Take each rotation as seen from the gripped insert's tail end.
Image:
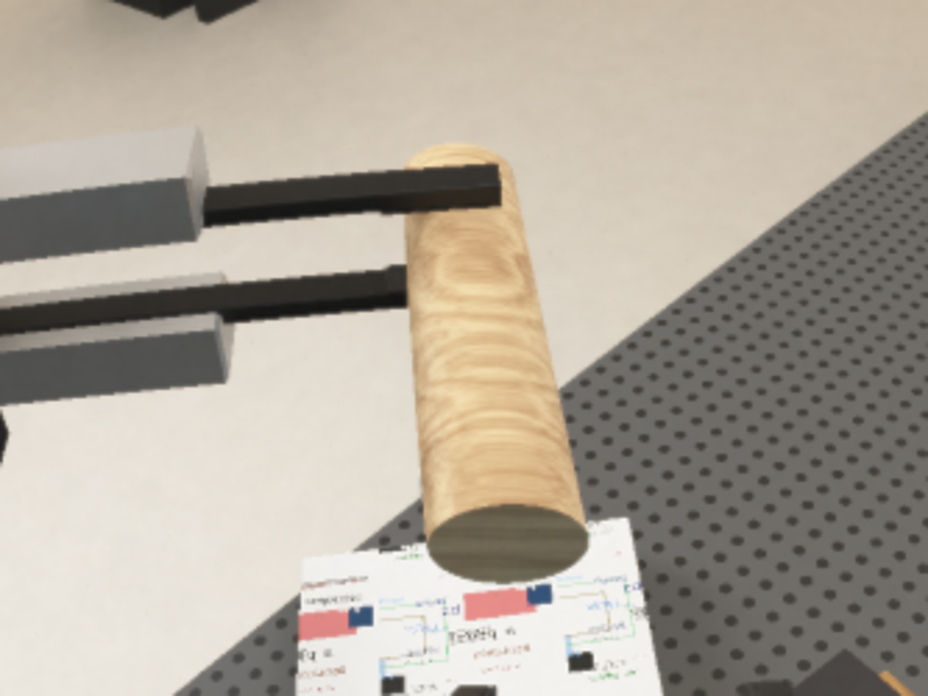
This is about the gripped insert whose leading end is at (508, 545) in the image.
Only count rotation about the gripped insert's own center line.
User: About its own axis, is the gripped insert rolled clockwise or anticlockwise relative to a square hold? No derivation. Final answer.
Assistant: anticlockwise
